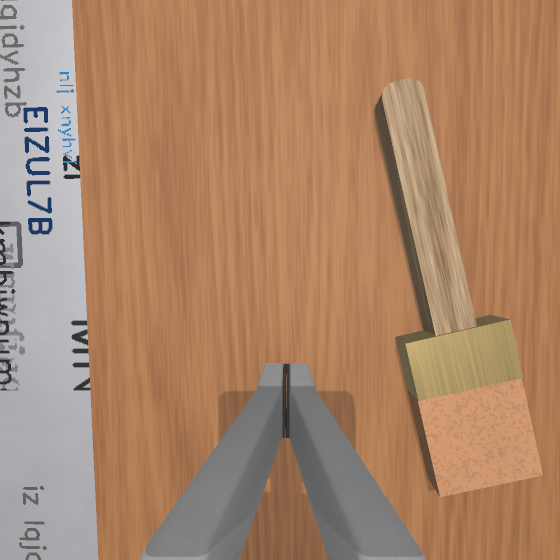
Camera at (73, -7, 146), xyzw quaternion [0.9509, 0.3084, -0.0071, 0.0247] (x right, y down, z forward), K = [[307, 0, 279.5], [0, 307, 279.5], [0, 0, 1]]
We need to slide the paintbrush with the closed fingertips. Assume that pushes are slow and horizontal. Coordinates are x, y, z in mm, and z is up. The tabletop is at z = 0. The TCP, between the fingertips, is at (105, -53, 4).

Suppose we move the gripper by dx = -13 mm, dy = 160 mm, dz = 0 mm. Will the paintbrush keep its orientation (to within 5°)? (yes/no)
no

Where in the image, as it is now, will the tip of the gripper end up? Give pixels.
(475, 82)

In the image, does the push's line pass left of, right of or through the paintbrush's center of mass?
Left of it
